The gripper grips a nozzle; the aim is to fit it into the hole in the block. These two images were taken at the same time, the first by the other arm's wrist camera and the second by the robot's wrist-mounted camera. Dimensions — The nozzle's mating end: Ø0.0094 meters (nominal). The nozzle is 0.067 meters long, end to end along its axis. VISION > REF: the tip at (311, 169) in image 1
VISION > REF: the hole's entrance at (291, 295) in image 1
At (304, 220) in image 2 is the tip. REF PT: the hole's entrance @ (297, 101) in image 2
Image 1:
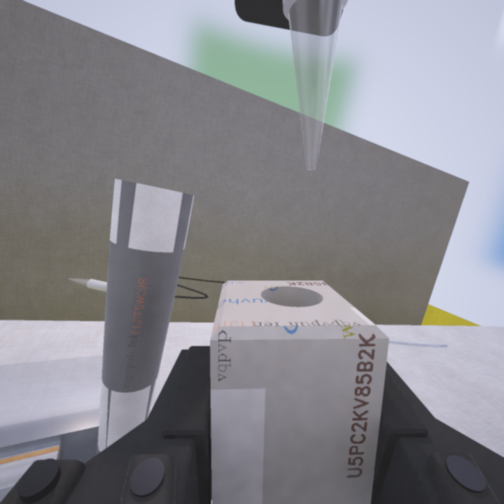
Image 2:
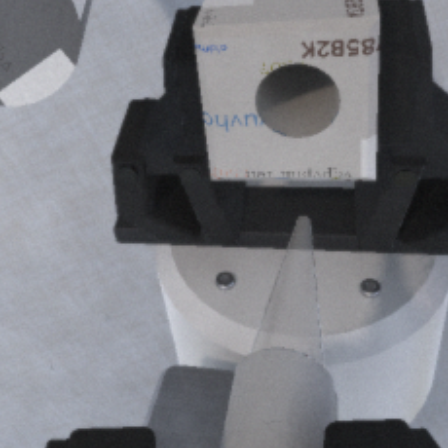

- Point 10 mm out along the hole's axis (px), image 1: (293, 254)
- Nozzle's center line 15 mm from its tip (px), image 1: (313, 86)
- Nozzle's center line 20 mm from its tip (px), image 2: (290, 327)
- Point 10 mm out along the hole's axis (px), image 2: (294, 130)
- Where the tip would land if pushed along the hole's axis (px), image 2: (309, 125)
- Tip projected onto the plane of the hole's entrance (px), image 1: (304, 302)
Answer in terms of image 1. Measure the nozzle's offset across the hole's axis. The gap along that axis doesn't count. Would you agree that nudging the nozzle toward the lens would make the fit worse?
Yes
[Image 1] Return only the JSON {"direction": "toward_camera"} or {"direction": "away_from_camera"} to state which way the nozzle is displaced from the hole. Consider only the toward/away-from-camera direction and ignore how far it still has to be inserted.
{"direction": "toward_camera"}
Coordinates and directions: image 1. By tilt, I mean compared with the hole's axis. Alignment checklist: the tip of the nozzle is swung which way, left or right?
right
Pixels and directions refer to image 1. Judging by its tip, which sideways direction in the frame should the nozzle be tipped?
Left
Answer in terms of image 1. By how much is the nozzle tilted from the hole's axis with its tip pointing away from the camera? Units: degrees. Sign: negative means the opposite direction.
+5
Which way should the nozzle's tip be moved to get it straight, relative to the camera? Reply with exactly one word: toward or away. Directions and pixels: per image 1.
toward
